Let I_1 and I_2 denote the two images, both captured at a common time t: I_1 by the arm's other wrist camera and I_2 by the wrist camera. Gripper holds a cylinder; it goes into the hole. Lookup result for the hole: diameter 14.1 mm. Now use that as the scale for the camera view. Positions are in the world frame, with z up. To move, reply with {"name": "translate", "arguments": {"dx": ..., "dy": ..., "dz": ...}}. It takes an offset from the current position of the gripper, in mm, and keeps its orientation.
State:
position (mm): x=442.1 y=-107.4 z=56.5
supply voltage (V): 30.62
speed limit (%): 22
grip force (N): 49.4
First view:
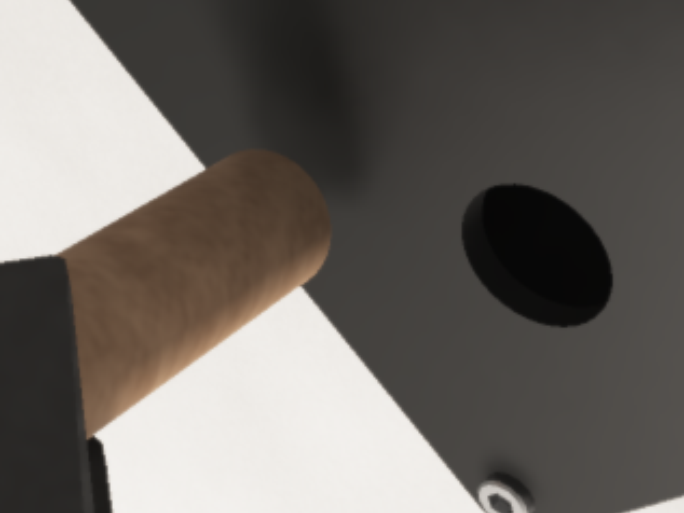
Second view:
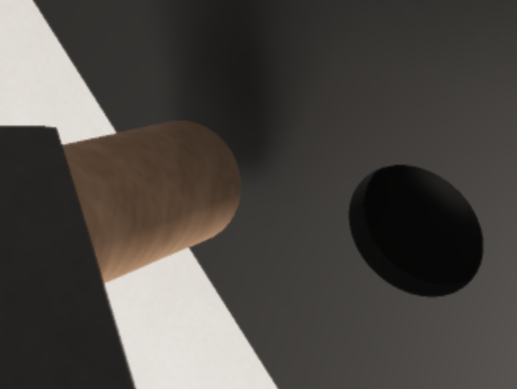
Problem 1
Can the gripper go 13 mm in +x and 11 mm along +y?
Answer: {"name": "translate", "arguments": {"dx": 13.0, "dy": 11.0, "dz": 0.0}}

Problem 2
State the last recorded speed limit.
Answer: 22%

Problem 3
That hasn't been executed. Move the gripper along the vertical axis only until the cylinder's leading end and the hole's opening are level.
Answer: {"name": "translate", "arguments": {"dx": 0.0, "dy": 0.0, "dz": -7.2}}
